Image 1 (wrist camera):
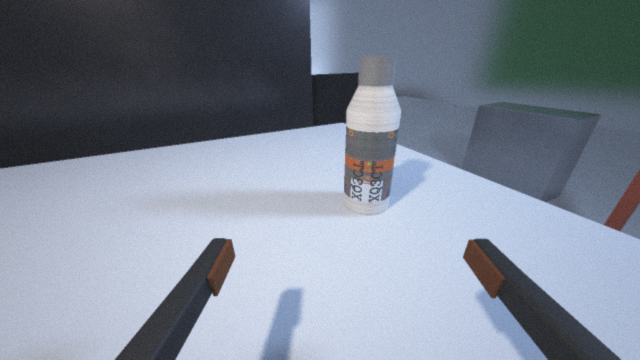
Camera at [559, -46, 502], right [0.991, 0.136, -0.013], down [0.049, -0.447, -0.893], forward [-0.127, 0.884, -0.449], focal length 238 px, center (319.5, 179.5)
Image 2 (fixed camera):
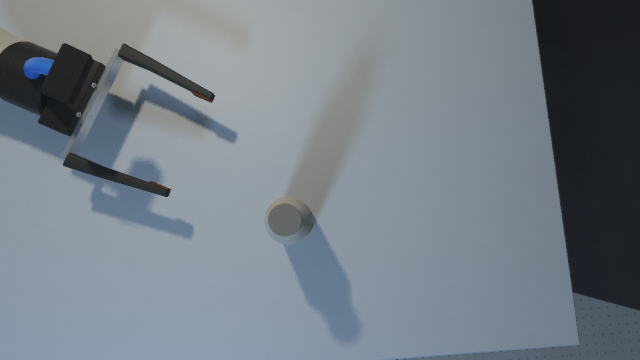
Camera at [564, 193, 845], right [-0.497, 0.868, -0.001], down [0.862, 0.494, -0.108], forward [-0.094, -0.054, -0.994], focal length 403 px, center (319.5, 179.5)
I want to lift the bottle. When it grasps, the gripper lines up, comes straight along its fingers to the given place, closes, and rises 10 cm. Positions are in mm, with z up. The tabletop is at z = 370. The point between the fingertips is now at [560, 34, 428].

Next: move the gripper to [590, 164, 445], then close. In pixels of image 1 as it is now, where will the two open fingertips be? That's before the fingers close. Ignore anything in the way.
[330, 132] and [446, 131]

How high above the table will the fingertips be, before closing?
75 mm

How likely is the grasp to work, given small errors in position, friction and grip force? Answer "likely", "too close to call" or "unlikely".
too close to call
